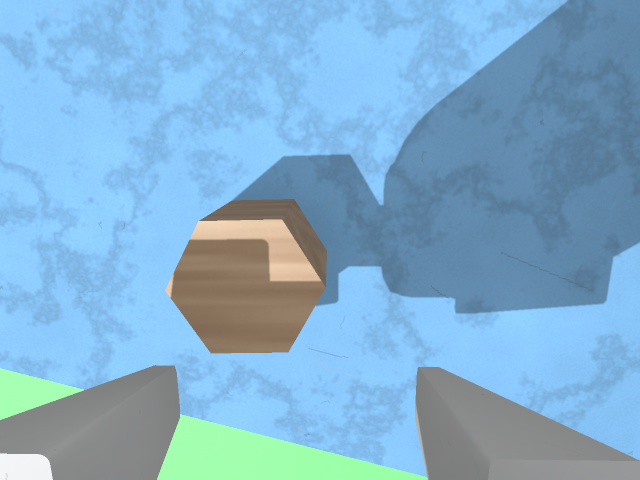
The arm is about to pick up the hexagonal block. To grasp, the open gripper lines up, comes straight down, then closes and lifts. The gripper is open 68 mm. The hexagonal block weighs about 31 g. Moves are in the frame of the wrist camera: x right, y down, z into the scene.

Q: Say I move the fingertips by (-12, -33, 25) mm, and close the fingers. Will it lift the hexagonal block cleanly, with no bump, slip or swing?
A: Yes.

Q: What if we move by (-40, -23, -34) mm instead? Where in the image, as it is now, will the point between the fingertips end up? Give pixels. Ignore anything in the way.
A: (91, 339)

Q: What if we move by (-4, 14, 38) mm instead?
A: (291, 392)

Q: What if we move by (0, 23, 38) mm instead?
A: (302, 416)
